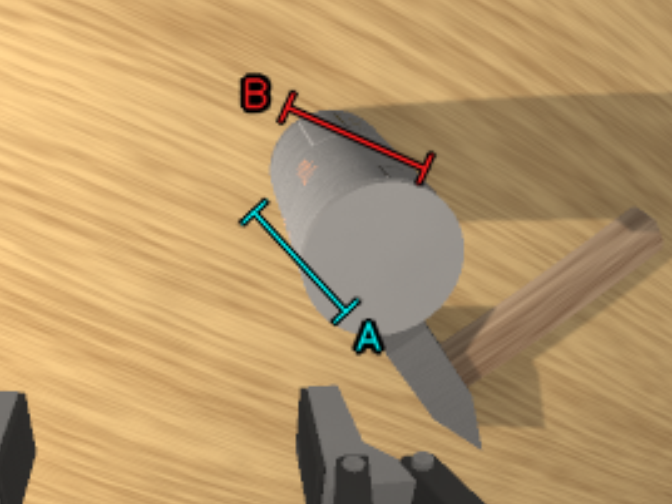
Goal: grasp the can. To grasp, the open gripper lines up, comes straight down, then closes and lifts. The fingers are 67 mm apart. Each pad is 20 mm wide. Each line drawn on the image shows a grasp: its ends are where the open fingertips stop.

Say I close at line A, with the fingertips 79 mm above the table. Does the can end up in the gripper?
No.
